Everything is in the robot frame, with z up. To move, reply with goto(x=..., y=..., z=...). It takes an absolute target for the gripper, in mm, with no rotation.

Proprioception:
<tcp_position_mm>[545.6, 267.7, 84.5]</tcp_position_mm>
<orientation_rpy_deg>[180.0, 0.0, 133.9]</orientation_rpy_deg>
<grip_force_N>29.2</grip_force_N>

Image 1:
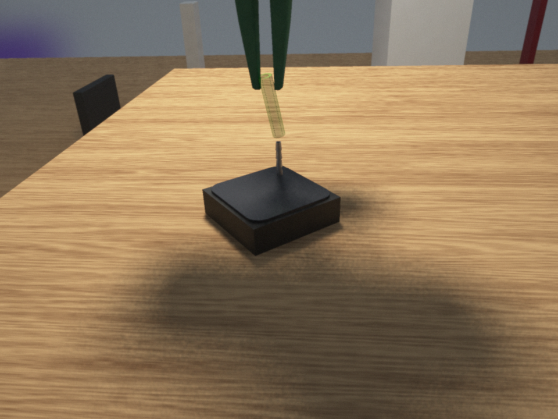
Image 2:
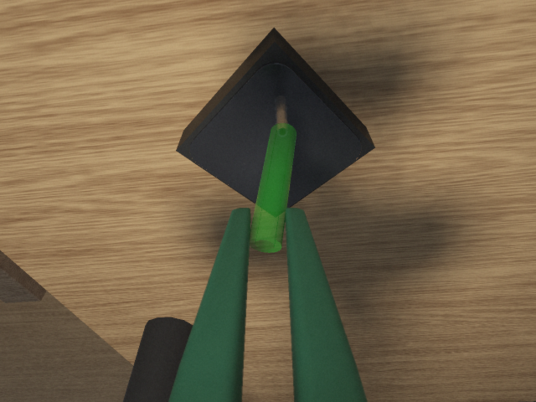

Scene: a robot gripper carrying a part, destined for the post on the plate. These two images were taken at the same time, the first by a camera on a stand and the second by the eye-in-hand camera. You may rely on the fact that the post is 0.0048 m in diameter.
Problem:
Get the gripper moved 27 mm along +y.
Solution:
goto(x=545.6, y=294.7, z=84.5)
